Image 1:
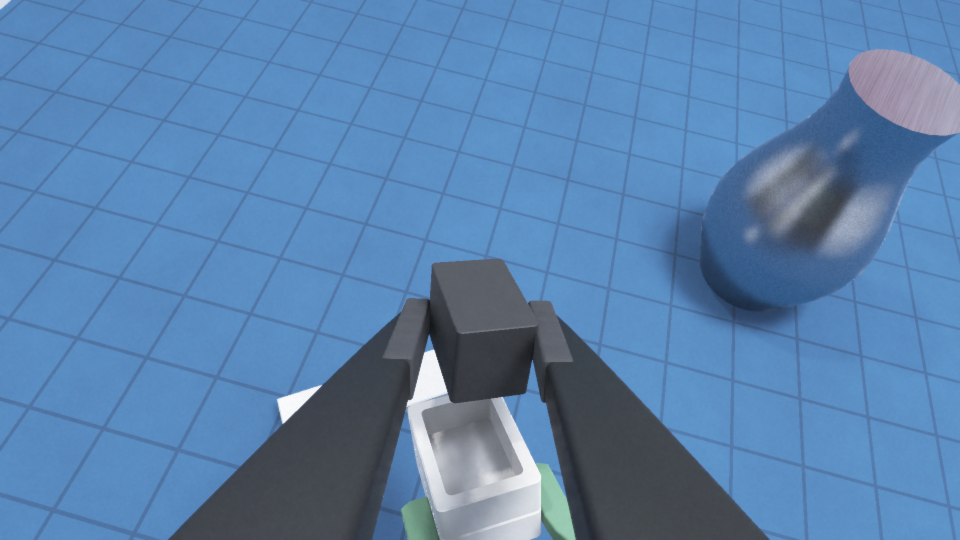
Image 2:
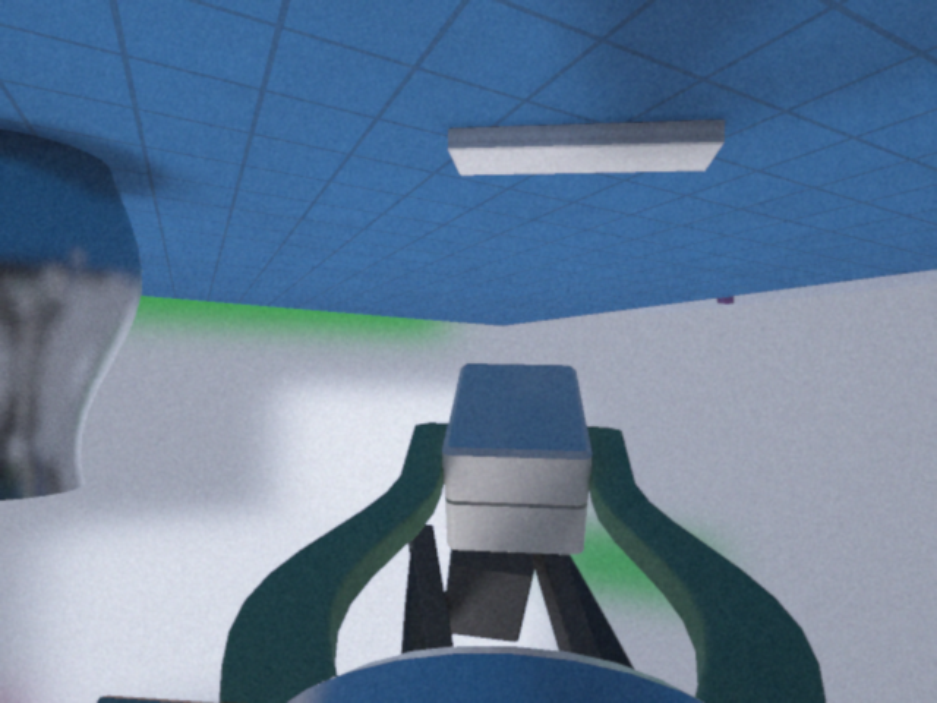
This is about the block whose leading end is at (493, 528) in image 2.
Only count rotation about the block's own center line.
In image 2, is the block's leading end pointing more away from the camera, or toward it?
Toward
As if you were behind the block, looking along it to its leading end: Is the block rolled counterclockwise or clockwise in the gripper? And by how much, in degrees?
16° counterclockwise
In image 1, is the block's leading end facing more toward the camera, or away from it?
Away
